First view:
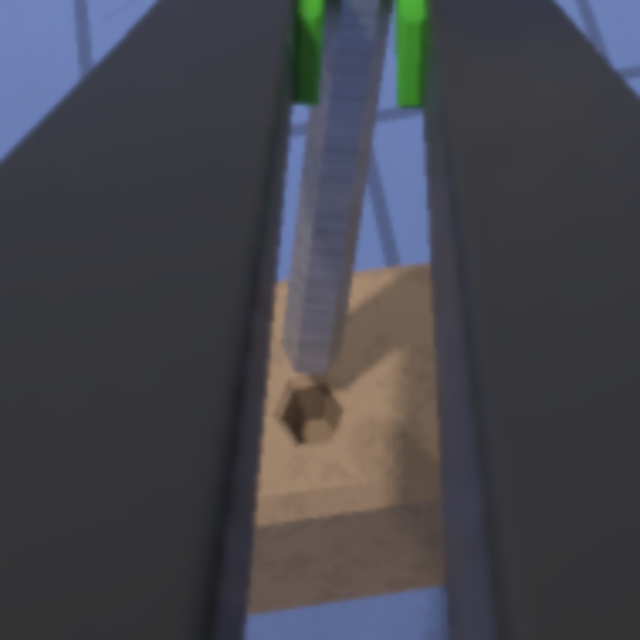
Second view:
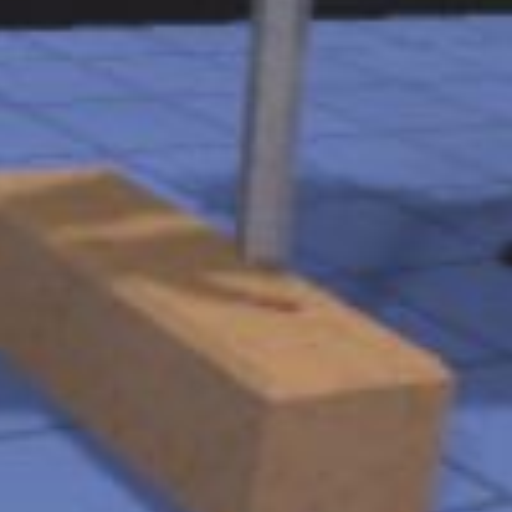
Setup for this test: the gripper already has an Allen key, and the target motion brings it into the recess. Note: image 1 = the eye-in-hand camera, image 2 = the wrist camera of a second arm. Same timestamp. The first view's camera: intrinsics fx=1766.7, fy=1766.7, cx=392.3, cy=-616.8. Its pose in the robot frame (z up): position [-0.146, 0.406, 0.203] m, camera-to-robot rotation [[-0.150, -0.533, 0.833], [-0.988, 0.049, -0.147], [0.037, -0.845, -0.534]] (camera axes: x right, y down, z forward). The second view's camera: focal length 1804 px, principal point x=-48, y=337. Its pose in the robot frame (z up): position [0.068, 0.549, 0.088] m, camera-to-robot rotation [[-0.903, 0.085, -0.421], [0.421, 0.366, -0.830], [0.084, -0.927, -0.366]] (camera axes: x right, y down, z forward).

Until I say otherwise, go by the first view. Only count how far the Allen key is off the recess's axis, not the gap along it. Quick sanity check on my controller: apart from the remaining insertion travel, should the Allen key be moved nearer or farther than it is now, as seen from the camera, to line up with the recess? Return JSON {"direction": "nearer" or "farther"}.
{"direction": "nearer"}

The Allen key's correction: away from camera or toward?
Toward the camera.

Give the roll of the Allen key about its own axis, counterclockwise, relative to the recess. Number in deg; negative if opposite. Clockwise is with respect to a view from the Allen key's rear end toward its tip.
-9

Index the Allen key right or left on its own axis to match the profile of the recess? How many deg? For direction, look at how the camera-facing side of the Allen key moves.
9° right

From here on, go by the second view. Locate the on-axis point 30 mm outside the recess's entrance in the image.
x=316, y=40

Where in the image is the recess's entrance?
x=275, y=300

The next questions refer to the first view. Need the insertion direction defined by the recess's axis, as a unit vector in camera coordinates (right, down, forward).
[-0.04, 0.84, 0.53]

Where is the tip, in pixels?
x=311, y=350

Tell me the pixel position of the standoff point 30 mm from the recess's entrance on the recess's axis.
x=317, y=235

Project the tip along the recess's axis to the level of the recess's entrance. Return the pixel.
x=310, y=380

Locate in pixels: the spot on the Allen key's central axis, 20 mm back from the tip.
x=327, y=226

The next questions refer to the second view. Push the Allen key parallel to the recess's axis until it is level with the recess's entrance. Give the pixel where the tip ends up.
x=252, y=302

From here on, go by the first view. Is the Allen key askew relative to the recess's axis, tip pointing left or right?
left

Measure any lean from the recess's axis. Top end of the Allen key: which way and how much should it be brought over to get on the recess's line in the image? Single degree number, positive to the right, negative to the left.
-4°

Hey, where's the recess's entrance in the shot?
x=312, y=410

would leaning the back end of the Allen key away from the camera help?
no

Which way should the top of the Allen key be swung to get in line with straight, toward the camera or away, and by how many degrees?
Toward the camera, 2°

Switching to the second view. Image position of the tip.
x=260, y=255

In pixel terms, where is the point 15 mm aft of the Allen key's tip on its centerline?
x=271, y=123

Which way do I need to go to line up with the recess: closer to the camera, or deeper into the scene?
Deeper into the scene.
